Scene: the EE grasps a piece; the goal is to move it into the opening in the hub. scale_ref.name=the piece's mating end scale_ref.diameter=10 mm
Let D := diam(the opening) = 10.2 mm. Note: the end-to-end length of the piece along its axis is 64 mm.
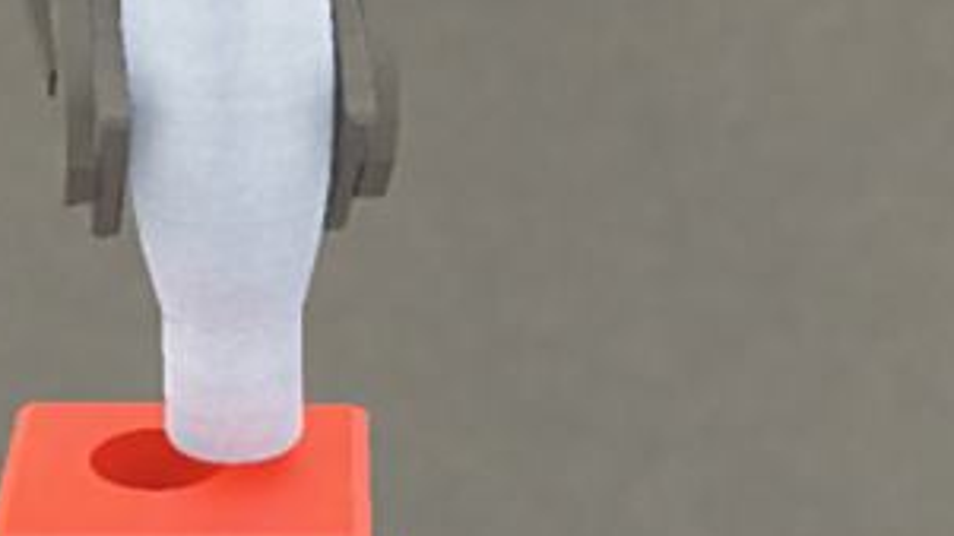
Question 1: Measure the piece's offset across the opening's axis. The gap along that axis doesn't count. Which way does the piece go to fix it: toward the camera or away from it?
Toward the camera, 1.3 mm.
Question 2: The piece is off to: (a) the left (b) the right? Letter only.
b
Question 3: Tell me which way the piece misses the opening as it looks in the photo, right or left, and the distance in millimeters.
Right, 5.6 millimeters
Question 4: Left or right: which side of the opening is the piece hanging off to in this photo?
right
